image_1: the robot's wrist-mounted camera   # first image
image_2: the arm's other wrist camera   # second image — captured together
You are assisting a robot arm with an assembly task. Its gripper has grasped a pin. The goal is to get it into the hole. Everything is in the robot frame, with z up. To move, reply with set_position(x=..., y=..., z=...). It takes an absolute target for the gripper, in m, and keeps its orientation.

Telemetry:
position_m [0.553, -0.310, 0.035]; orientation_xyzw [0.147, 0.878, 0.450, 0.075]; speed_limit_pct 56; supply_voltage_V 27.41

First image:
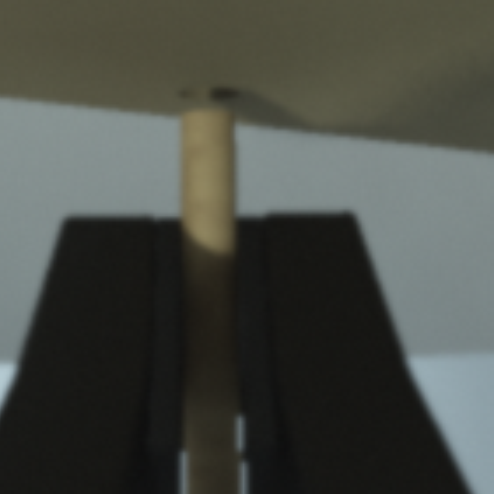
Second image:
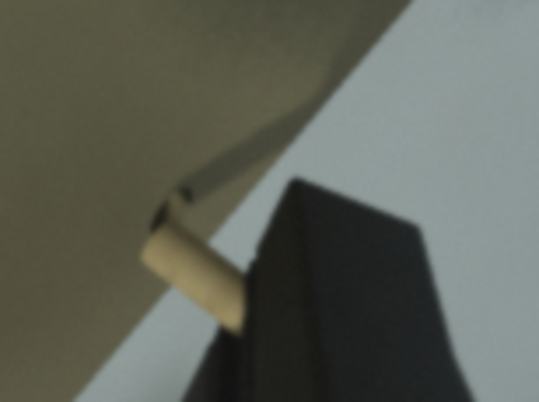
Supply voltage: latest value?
27.41 V
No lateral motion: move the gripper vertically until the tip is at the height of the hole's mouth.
set_position(x=0.553, y=-0.310, z=0.032)
